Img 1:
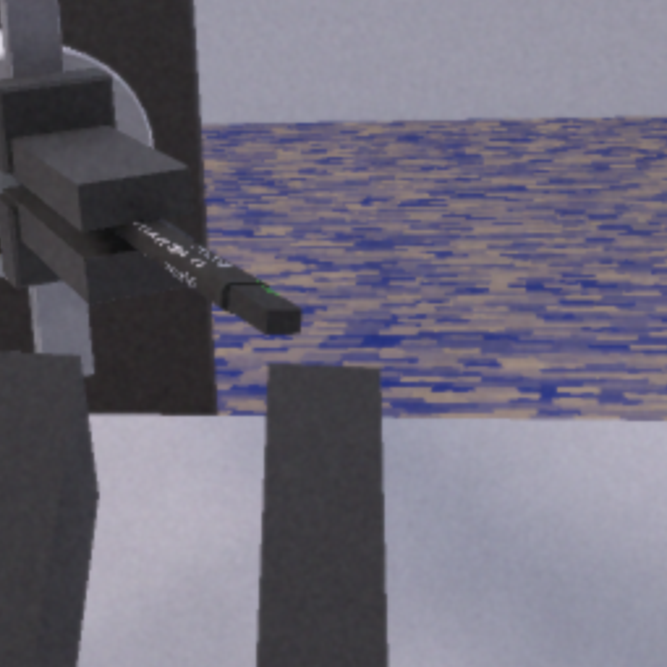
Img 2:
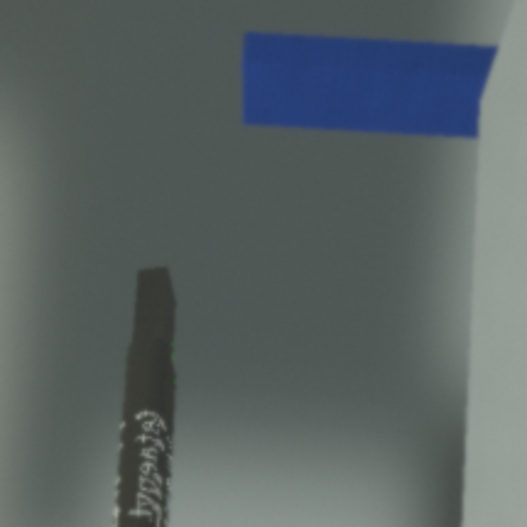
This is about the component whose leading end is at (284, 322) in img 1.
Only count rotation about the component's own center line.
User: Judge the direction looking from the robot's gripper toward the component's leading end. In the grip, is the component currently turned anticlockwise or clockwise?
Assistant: anticlockwise

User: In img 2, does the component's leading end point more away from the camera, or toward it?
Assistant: away

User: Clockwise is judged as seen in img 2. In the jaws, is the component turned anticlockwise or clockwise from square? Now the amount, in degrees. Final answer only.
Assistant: 10° anticlockwise
